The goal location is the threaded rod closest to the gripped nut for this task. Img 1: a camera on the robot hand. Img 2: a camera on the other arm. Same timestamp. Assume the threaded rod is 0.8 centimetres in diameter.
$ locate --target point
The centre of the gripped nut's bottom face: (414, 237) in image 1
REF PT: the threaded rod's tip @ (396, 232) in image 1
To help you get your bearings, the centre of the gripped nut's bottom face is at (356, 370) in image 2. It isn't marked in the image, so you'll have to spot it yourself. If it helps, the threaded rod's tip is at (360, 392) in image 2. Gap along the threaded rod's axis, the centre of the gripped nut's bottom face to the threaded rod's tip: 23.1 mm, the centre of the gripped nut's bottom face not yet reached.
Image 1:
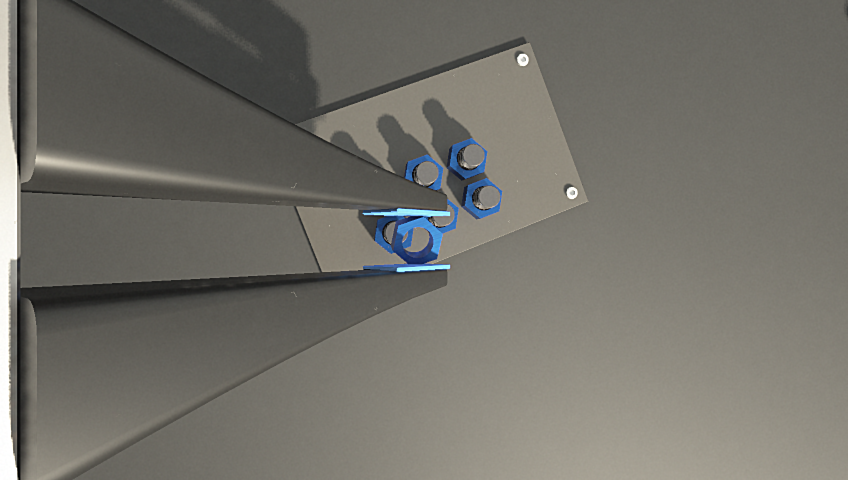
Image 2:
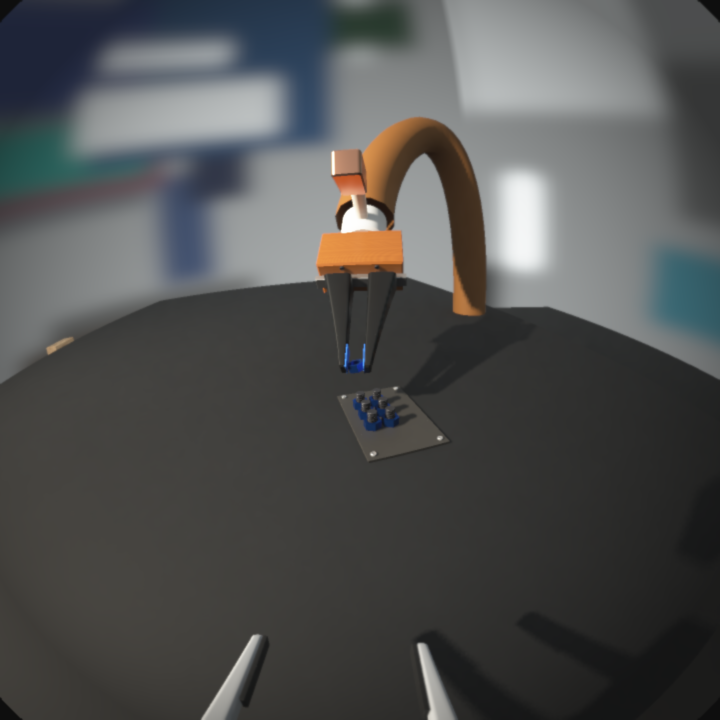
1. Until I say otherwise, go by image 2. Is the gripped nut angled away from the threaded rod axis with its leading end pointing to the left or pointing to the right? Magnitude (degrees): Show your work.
Leading end at (356, 370)
10 mm back along its center line: (353, 359)
If it were straight, that would be at (356, 358)
The difference has a component of 2.6 px to the left
At about 1.2 px/mm, that's 2.6 / 1.2 = 2.2 mm
Its tail end leans asin(2.2 / 10) = 13° that way, so its leading end points to the right
Answer: 13 degrees right
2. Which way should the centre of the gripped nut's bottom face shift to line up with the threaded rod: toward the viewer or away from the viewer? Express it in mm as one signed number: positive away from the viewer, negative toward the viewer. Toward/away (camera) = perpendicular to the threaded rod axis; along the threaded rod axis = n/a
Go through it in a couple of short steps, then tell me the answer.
Leading end at (356, 370), threaded rod at (360, 392)
Gap along the axis ≈ 23.1 mm
Pushed straight on, it lands at (358, 394)
Its miss has a component of 1.5 px toward the viewer
Scale that way ≈ 0.52 px/mm
Offset = 1.5 / 0.52 = 2.9 mm
Answer: +2.9
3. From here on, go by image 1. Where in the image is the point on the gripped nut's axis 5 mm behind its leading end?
(417, 241)
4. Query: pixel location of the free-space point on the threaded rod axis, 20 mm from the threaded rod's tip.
(402, 231)
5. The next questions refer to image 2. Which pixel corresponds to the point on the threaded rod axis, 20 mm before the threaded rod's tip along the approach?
(359, 371)
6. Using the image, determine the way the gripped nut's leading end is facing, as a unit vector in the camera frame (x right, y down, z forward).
[0.25, 0.90, 0.35]
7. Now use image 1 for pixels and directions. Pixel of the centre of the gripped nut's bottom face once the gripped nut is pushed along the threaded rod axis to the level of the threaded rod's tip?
(405, 237)
